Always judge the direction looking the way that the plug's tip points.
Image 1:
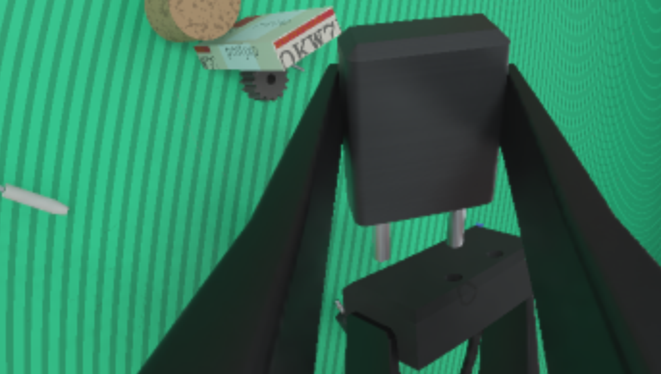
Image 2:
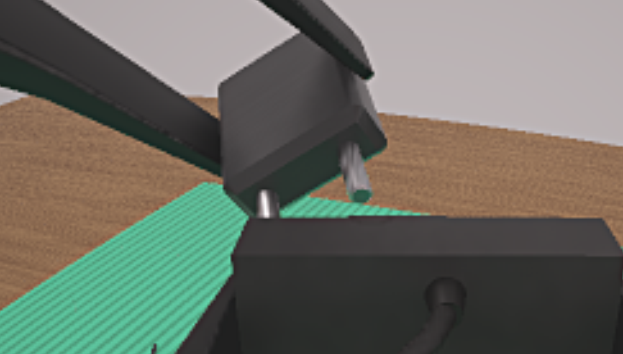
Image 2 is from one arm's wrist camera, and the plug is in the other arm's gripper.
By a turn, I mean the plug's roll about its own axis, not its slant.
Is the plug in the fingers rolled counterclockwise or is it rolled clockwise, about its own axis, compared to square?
Counterclockwise
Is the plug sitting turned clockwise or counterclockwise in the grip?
Counterclockwise
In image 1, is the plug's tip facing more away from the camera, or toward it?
Away
